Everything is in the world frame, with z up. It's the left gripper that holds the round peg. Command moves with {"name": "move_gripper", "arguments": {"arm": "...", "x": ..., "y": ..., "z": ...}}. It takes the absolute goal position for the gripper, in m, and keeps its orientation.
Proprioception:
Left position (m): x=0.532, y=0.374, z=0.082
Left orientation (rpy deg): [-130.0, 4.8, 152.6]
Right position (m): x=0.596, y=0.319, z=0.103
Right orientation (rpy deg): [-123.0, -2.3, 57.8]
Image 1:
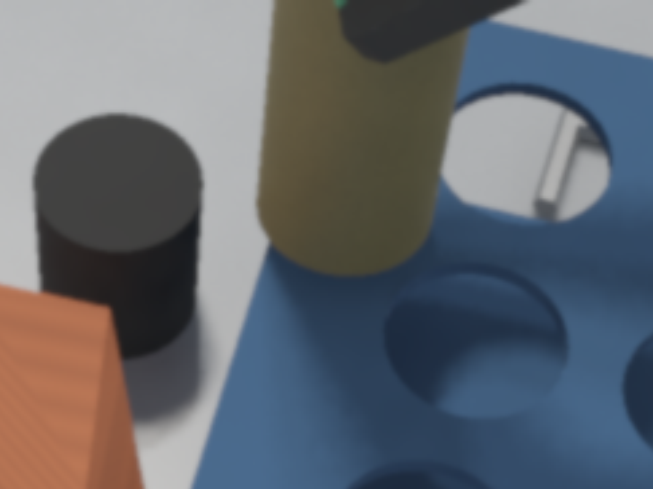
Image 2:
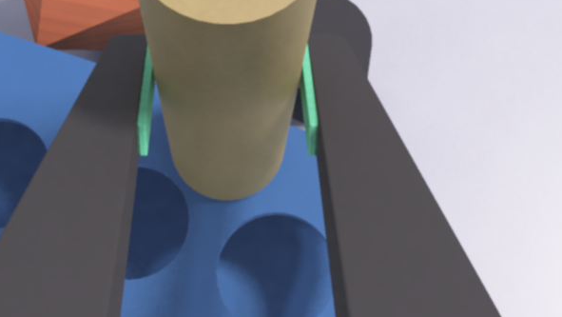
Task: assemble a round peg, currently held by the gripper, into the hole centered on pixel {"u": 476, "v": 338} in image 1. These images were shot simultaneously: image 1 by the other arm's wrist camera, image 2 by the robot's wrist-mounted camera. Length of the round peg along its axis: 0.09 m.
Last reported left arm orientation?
[-130.0, 4.8, 152.6]
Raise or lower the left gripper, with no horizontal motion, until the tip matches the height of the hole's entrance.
{"name": "move_gripper", "arguments": {"arm": "left", "x": 0.532, "y": 0.374, "z": 0.080}}
